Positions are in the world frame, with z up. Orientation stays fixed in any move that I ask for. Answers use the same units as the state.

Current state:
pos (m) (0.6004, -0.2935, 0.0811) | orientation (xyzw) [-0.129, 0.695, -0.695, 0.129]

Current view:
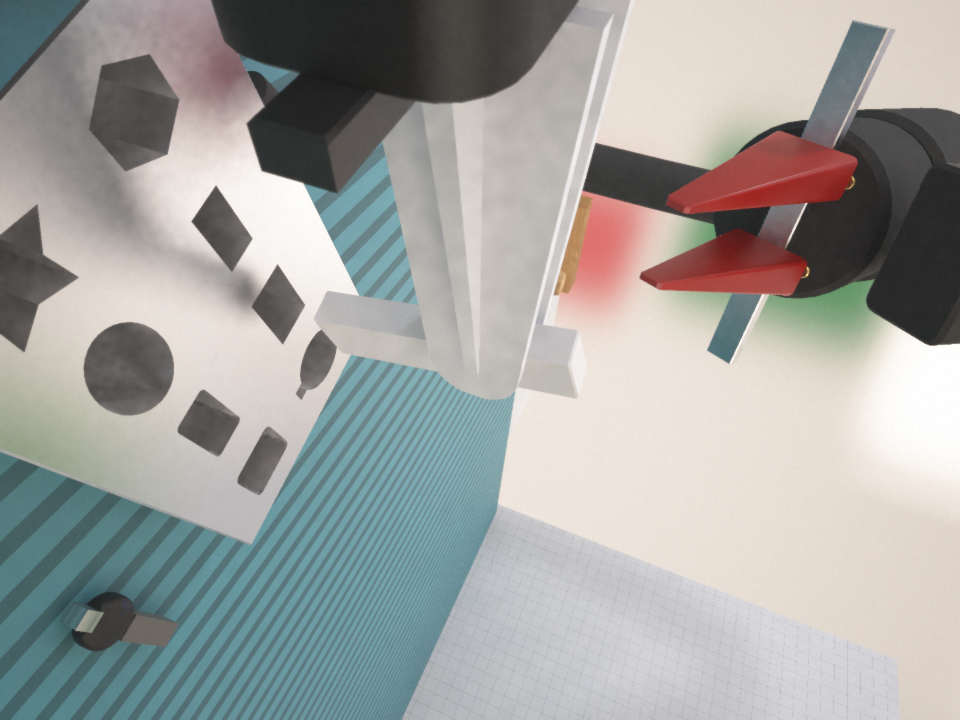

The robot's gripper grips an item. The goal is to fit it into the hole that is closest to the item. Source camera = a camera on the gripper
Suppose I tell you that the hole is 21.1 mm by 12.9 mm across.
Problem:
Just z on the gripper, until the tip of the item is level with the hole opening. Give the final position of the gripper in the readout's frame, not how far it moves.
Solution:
(0.6004, -0.2935, 0.0684)

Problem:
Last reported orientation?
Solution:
[-0.129, 0.695, -0.695, 0.129]

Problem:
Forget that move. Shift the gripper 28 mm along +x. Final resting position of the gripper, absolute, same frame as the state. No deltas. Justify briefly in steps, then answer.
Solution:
Now at (0.6004, -0.2935, 0.0811)
Move by (0.0280, 0.0000, 0.0000)
x: 0.6004 + 0.0280 = 0.6284
y: -0.2935 + 0.0000 = -0.2935
z: 0.0811 + 0.0000 = 0.0811
Final answer: (0.6284, -0.2935, 0.0811)
